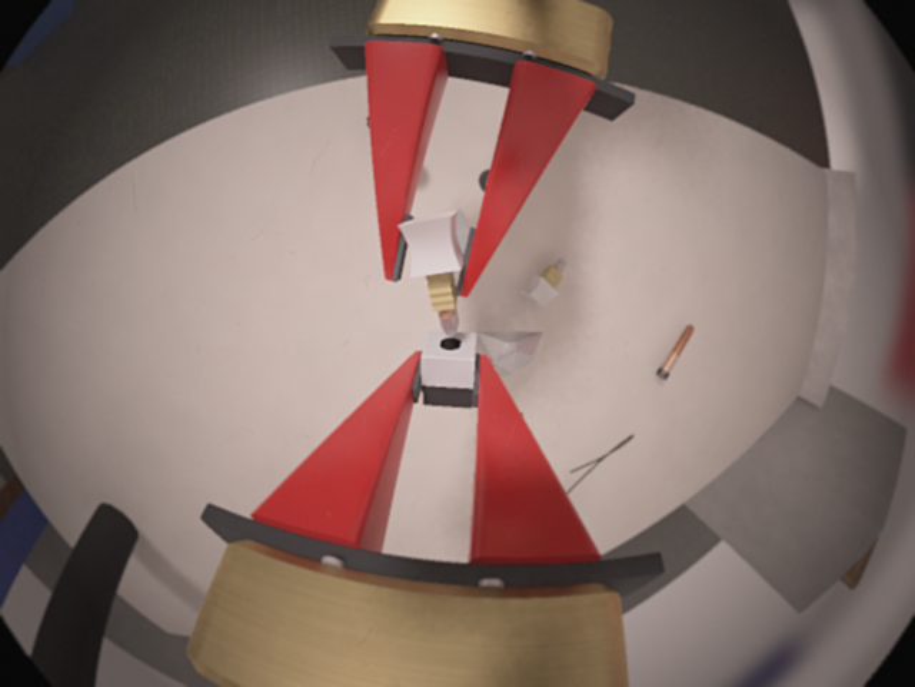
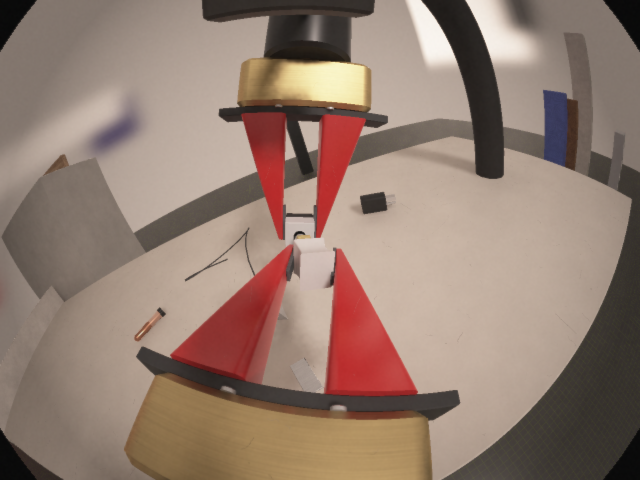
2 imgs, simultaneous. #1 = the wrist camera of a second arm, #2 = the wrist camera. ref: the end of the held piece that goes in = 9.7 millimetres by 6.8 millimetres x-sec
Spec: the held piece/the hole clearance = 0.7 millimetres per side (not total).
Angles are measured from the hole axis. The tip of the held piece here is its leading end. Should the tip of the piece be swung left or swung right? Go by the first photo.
It should be swung left.
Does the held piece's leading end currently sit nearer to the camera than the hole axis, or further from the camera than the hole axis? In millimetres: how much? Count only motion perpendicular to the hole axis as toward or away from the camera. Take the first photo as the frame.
nearer, 2.6 mm
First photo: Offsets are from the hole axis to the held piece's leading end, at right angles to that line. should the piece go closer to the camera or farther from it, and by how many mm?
farther from the camera, 2.6 mm
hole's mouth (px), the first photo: [450, 343]
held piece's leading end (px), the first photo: [451, 331]
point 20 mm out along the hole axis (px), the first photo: [451, 296]
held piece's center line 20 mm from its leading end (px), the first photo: [442, 282]
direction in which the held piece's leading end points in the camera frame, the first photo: [0.17, 0.88, 0.44]
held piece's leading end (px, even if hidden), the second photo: [299, 238]
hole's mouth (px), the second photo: [299, 238]
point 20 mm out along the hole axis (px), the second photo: [300, 250]
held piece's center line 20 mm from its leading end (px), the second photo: [306, 251]
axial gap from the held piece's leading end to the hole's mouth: 6.5 mm
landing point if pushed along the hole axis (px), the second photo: [298, 235]
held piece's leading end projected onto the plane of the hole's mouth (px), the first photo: [451, 346]
